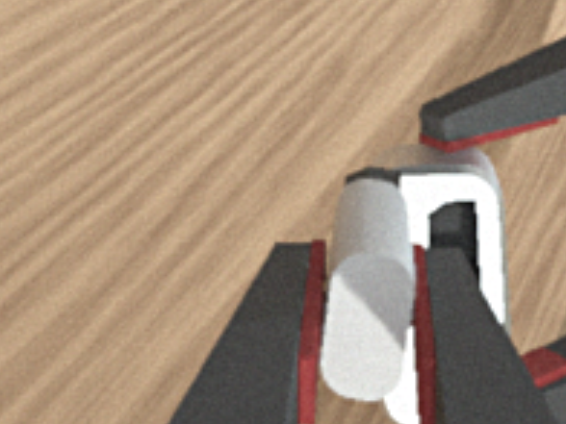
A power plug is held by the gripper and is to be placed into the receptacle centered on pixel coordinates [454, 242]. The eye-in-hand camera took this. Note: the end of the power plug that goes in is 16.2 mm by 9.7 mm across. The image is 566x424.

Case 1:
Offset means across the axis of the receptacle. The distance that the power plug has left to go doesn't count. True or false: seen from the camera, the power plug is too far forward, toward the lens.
True
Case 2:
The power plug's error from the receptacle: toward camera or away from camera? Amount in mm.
Toward camera, 14 mm.
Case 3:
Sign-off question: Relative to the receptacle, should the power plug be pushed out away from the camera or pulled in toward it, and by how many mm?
Out away from the camera, 14 mm
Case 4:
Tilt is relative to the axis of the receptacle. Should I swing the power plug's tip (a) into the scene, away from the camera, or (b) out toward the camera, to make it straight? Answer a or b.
a
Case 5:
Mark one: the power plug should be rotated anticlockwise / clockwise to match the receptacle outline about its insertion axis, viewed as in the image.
anticlockwise
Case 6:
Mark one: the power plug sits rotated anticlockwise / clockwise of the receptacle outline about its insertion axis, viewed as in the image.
clockwise
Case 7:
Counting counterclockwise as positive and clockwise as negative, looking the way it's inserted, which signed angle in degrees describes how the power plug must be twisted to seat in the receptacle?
10.1°
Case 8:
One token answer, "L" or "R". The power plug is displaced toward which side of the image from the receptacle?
L
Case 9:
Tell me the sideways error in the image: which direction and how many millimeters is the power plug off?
Left, 15 mm
